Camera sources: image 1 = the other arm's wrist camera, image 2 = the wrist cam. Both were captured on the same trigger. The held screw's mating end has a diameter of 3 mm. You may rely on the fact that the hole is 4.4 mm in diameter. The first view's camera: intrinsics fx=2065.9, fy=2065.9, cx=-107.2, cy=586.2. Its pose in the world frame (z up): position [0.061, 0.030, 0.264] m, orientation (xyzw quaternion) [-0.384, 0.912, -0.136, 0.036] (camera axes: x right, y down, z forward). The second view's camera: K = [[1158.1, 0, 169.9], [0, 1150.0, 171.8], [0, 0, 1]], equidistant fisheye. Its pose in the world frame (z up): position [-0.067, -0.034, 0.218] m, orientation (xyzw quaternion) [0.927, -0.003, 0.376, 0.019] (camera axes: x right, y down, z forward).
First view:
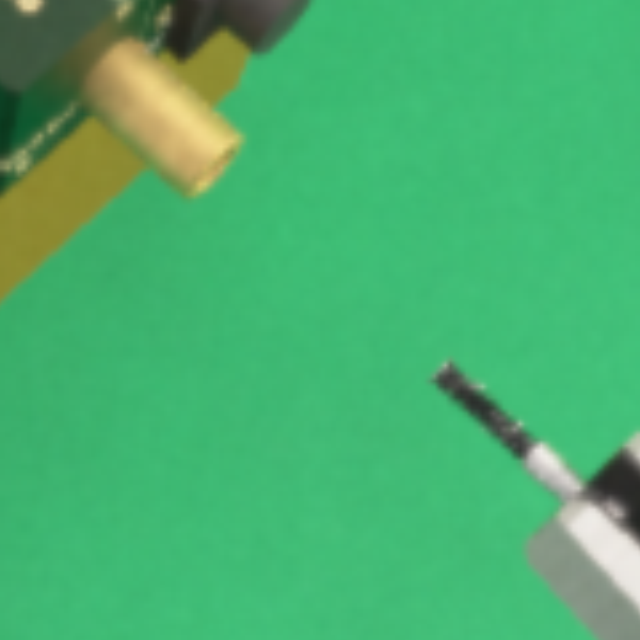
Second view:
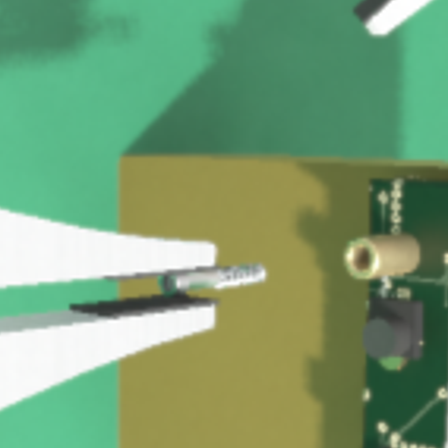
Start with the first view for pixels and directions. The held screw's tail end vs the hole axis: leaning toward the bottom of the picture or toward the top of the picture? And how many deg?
0°

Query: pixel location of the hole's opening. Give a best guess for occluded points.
(215, 169)

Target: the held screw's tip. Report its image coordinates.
(439, 370)

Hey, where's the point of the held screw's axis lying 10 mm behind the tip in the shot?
(525, 447)

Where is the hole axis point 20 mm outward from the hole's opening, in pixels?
(379, 318)

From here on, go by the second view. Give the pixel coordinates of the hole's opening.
(359, 258)

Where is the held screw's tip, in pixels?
(258, 272)

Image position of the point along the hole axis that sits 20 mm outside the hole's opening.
(287, 267)

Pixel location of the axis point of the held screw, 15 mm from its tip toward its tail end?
(192, 280)

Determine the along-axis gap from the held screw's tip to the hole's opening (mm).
27

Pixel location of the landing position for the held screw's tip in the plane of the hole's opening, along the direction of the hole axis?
(359, 260)

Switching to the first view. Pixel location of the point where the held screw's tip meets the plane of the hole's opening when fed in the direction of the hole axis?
(217, 169)
